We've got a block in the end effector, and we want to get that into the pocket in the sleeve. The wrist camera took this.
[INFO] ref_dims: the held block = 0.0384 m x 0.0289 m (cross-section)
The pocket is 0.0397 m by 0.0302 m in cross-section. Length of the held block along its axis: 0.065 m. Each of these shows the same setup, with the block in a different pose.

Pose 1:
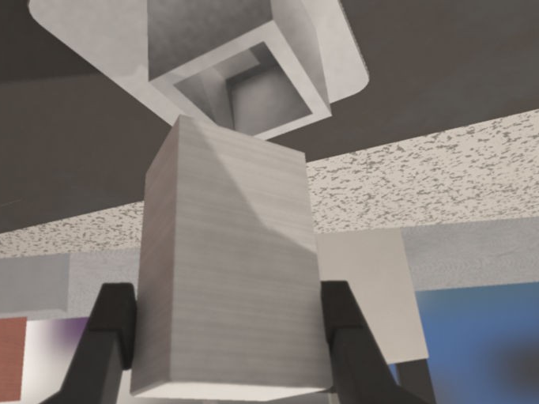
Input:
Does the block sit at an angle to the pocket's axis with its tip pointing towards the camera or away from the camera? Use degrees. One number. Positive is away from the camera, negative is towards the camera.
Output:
7

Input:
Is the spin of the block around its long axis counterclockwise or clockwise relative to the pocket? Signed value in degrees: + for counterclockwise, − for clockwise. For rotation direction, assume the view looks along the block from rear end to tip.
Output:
33

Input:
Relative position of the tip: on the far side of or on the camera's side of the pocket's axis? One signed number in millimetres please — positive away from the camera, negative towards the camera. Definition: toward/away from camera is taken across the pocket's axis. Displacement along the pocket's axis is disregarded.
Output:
-2.1

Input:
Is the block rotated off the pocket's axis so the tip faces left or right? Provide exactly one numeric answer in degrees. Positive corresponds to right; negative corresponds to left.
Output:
3

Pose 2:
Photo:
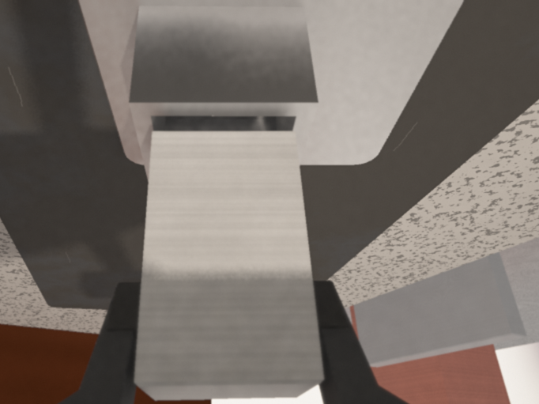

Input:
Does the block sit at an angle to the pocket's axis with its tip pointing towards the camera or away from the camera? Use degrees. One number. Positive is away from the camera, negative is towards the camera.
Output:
0

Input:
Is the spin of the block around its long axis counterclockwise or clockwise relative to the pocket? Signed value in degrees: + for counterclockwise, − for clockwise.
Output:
0

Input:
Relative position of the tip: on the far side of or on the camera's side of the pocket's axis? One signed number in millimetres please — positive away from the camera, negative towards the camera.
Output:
0.0

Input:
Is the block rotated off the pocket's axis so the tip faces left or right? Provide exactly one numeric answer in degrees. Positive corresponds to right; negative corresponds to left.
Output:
0

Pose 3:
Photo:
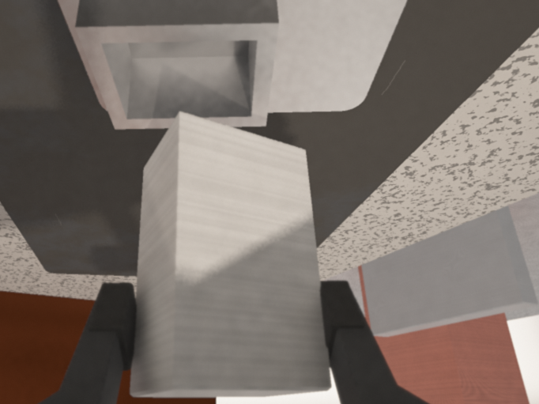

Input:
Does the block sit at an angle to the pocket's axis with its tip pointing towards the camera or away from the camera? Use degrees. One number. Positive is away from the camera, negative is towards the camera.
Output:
0

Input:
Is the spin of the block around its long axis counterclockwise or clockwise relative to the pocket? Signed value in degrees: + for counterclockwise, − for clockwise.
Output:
-28

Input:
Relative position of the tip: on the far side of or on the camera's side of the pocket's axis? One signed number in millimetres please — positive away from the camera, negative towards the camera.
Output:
10.5

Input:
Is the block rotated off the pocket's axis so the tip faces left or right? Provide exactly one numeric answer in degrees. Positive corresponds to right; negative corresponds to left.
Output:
0

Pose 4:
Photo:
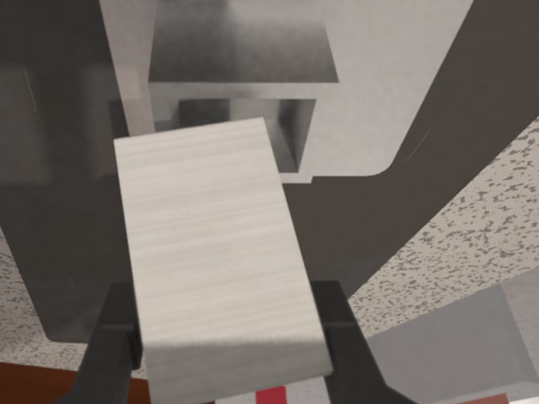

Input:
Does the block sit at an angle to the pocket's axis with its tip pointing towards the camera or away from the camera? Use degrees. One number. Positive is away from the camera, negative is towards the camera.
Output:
-14

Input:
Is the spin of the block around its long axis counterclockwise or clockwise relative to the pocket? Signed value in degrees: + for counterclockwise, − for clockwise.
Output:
0

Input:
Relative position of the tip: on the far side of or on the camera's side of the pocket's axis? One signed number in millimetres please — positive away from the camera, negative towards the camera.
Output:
-1.0

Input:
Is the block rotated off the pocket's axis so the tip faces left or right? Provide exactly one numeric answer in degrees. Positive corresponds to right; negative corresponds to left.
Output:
-11

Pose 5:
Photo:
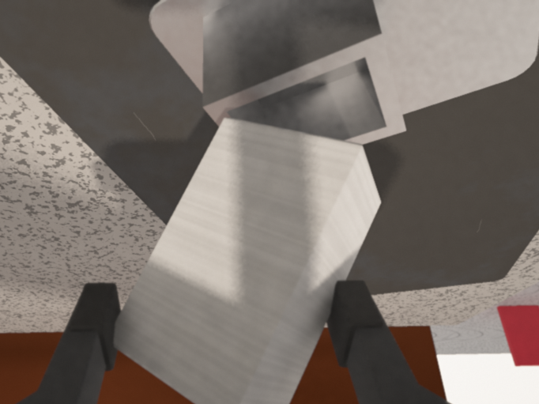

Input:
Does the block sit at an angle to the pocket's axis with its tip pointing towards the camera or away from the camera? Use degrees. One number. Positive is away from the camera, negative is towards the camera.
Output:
-9

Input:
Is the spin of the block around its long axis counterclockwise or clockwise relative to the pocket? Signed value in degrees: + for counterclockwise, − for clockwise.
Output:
-3

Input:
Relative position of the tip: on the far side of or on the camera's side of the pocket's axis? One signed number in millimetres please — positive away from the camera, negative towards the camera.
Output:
-6.0

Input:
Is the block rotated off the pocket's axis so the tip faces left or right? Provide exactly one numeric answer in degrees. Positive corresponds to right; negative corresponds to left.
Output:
31

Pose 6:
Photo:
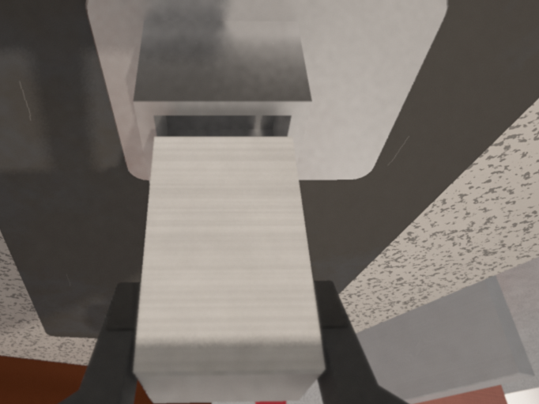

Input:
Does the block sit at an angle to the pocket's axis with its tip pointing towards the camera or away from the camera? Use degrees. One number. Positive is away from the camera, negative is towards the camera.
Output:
0

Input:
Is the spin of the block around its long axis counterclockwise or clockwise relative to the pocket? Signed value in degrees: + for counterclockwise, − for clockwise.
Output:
0

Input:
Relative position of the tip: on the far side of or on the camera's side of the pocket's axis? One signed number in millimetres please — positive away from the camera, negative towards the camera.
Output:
-0.2

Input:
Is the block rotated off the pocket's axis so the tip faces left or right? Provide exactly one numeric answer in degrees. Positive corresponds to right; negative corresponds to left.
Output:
0

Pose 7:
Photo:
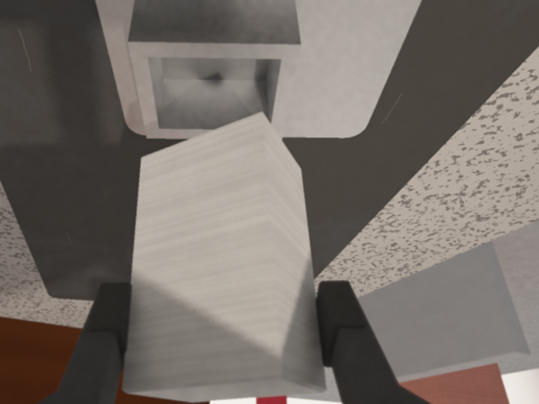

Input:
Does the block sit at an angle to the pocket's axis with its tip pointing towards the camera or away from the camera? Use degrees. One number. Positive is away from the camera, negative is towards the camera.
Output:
-3

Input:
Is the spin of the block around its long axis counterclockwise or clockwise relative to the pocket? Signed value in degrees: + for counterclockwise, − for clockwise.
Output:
30

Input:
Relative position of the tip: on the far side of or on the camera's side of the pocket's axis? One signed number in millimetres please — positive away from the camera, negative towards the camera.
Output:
0.8

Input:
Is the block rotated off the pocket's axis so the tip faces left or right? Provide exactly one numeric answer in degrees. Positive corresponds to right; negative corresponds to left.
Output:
-1

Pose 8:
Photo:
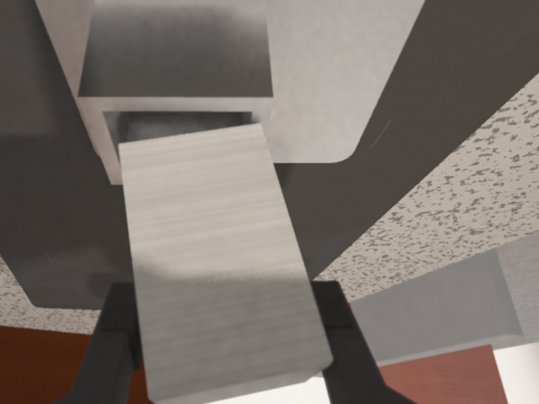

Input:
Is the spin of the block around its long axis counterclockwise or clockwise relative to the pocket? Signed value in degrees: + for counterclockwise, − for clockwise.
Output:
0

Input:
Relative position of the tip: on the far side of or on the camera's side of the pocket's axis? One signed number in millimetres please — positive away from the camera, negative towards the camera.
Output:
2.6

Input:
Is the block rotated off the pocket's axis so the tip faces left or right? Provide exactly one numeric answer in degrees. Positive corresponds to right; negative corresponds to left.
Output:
-10
